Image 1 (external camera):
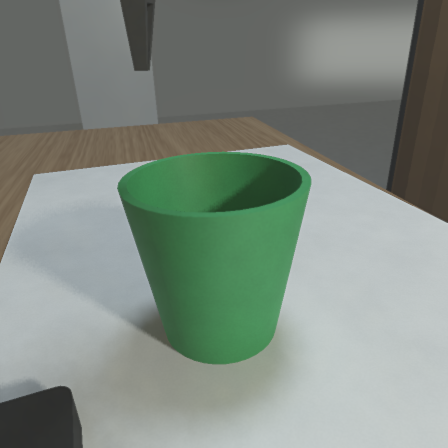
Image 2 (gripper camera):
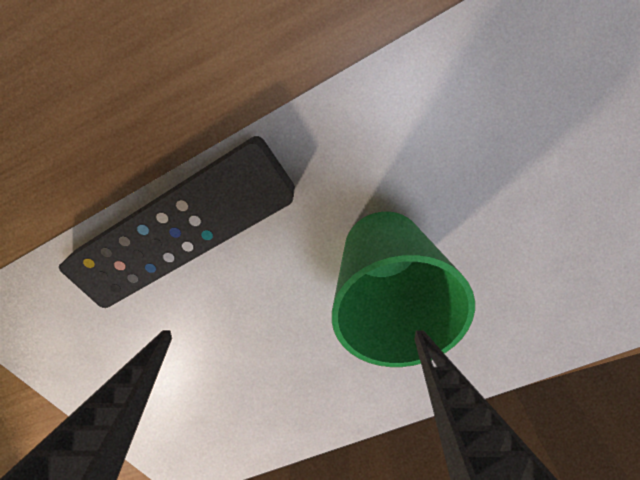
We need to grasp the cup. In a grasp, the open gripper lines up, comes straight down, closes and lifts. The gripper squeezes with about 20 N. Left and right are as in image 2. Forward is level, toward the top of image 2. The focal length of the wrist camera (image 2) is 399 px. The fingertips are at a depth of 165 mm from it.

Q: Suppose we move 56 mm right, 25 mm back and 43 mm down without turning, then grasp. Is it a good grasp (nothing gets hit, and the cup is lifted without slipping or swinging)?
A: Yes

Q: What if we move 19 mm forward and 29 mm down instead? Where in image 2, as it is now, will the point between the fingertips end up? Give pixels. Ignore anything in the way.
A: (295, 259)

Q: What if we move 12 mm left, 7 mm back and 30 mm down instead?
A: (272, 301)

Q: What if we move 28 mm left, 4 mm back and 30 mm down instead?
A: (238, 298)

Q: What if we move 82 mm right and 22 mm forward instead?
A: (502, 291)

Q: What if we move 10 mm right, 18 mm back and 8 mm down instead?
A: (317, 351)

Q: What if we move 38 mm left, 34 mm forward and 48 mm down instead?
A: (216, 210)

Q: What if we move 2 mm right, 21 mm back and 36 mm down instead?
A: (301, 317)

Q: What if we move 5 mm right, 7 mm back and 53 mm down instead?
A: (308, 275)
